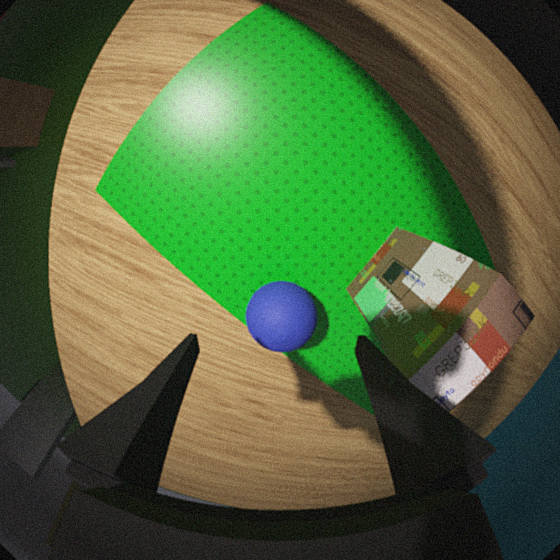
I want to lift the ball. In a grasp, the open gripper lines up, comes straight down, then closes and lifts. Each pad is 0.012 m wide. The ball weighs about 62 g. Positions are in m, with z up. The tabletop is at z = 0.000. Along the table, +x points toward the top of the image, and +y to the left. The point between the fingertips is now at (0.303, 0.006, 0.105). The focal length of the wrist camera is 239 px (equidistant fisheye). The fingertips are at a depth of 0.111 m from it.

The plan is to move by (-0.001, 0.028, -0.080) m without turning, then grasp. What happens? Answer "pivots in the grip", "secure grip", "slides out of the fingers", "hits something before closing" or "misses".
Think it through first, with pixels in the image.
Open fingertips: (195, 282) and (292, 283)
Their height above the table: 0.024 m
Way in: a finger hits the ball at (293, 301).
Answer: hits something before closing

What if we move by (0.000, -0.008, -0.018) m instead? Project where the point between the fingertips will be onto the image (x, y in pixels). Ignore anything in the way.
(292, 324)

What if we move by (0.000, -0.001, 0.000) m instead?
(280, 344)

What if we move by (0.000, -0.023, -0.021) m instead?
(318, 321)

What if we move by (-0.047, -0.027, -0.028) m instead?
(316, 373)

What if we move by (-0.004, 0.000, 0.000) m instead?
(277, 350)

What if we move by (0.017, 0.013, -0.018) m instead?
(252, 296)

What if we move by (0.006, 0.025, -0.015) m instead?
(230, 318)
